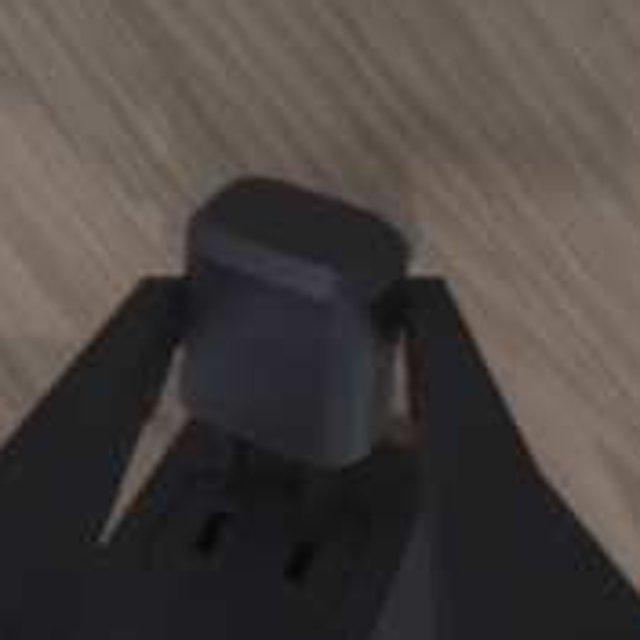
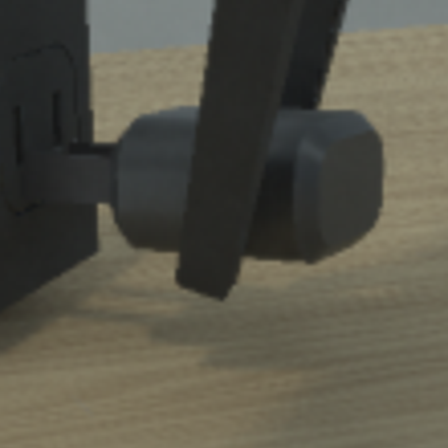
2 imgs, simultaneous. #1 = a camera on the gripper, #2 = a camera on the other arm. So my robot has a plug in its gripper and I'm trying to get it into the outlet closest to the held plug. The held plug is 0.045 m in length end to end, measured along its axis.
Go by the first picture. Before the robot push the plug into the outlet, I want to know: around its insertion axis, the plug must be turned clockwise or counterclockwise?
Counterclockwise
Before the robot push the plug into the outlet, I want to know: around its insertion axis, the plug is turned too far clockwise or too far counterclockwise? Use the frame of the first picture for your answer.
Too far clockwise
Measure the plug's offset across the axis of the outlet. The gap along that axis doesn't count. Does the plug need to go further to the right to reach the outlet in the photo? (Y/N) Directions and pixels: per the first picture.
N
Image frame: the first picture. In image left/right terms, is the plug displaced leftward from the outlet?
No
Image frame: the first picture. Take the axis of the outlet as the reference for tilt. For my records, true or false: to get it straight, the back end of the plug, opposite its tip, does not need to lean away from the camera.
False
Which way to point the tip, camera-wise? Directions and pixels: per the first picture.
Toward the camera.
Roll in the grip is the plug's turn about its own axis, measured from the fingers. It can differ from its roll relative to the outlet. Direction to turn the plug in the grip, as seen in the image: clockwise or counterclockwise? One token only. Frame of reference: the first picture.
counterclockwise
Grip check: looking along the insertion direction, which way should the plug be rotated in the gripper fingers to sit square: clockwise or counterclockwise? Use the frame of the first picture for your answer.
Counterclockwise
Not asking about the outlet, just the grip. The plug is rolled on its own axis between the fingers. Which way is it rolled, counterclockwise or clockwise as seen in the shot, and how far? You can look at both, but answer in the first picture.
Clockwise, 23.3°
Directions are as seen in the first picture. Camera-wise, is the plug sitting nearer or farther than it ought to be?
farther
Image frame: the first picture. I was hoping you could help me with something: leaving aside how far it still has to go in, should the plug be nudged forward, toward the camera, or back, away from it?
forward
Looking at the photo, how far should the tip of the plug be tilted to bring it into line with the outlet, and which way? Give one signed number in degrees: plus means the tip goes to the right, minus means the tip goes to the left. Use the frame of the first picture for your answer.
5.4°
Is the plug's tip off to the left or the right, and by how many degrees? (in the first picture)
The left, 5.4°
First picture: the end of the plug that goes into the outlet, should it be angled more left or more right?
right
